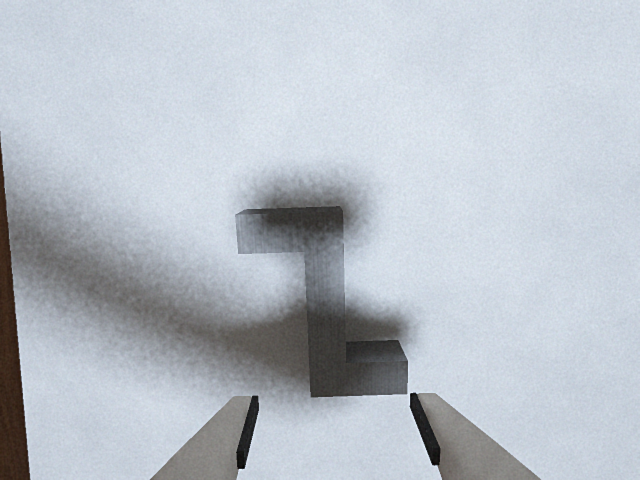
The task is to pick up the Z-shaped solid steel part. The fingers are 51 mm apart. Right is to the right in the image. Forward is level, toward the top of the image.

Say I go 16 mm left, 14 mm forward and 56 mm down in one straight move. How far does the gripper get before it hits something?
All the way
